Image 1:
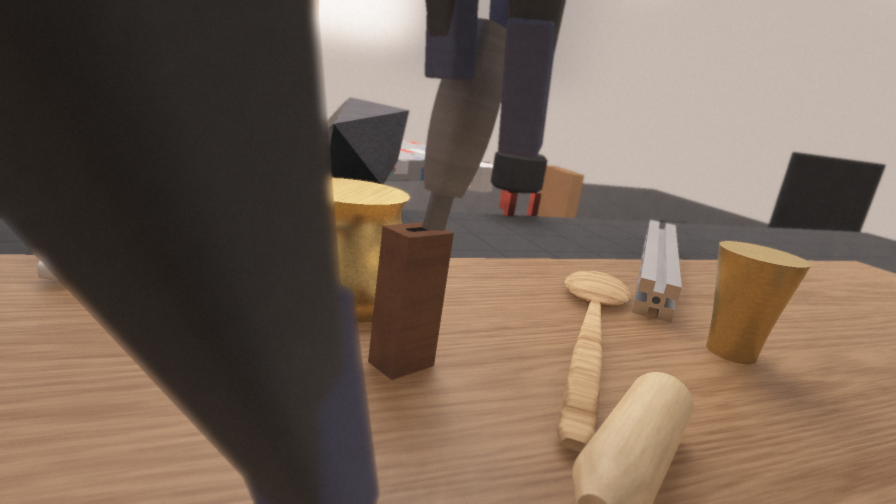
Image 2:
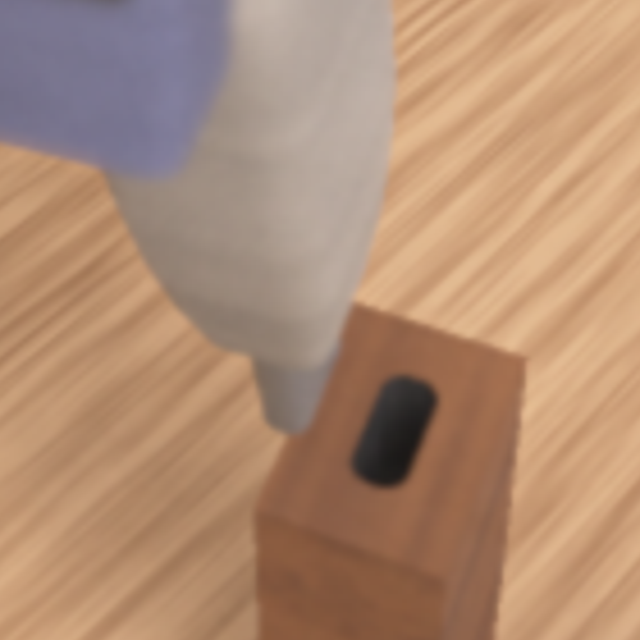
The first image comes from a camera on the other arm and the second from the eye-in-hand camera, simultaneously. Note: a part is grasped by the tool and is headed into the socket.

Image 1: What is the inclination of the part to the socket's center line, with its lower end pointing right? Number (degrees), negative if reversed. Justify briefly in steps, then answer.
Lower end at [433, 228]
30 mm back along its center line: [466, 107]
If it were straight, that would be at [450, 104]
The difference has a component of 16.5 px right
At about 4.29 px/mm, that's 16.5 / 4.29 = 3.8 mm
Its tail end leans asin(3.8 / 30) = 7° that way, so its lower end points left
Answer: -7

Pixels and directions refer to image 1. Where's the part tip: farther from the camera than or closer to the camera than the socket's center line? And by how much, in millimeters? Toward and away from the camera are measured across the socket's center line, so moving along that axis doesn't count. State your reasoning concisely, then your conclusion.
Image 1: lower end at [433, 228], socket at [418, 229]
Image 2: lower end at [302, 381], socket at [394, 430]
Let g be the gap along the axis, d the offset away from image 1's camera, and s the offset to the right in image 1
s ≈ 3.7 mm
In image 1 it looks 0.6 mm out along the axis: 0.97 g + 0.26 d = 0.6
In image 2 it looks 2.2 mm out along the axis: 0.56 g - 0.71 d - 0.42 s = 2.2
Solving: g = 1.7 mm, d = -4.0 mm
Answer: closer, 4.0 mm

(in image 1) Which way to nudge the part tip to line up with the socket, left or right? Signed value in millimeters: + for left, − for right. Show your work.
Lower end at [433, 228], socket at [418, 229]
Gap along the axis ≈ 1.7 mm
Pushed straight in, it lands at [432, 235]
Its miss has a component of 14.6 px right
Scale that way ≈ 3.97 px/mm
Offset = 14.6 / 3.97 = 3.7 mm
Answer: +3.7

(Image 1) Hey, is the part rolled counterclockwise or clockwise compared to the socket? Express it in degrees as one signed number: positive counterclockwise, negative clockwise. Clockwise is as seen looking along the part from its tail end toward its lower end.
0

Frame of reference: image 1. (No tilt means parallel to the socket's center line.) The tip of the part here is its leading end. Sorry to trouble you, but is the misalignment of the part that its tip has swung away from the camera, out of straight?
No

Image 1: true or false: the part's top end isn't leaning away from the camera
false

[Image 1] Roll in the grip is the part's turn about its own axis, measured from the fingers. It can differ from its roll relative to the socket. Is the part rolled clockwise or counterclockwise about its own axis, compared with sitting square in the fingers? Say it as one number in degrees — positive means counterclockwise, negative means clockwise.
-6
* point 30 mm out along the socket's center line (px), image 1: [434, 108]
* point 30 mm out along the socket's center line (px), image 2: [412, 45]
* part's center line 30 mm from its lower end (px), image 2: [237, 41]
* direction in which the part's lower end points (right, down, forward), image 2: [0.16, 0.68, 0.72]
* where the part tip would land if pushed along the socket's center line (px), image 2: [302, 399]
